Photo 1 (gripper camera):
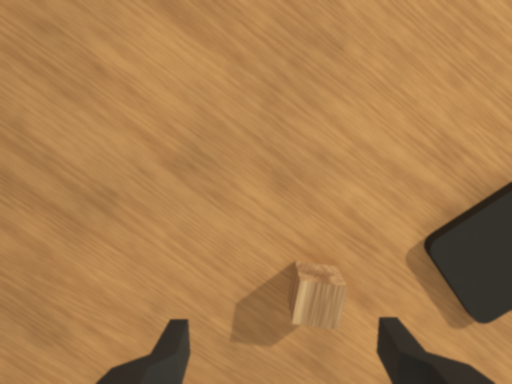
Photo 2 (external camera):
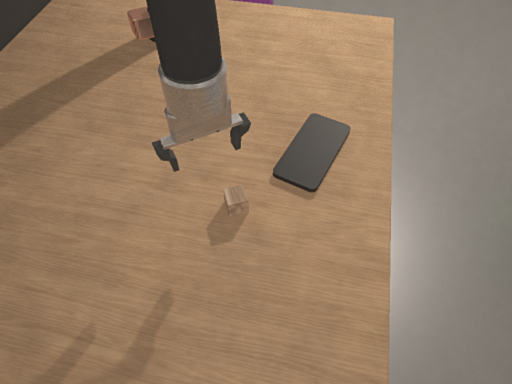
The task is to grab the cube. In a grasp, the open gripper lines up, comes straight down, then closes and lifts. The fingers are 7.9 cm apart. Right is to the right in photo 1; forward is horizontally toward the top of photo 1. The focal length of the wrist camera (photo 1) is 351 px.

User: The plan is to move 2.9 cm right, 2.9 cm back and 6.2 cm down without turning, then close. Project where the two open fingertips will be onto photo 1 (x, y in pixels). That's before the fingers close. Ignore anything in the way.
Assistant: (258, 315) and (387, 314)

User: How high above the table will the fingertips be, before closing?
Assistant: 3.8 cm

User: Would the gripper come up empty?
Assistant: Yes

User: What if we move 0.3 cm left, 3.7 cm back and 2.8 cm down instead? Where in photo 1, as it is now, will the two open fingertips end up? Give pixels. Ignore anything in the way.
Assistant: (196, 365) and (347, 364)

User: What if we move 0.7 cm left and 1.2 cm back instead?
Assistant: (174, 361) and (359, 359)

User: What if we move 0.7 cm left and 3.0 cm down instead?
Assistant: (186, 299) and (343, 298)

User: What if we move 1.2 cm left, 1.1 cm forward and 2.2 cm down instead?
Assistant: (172, 286) and (338, 285)
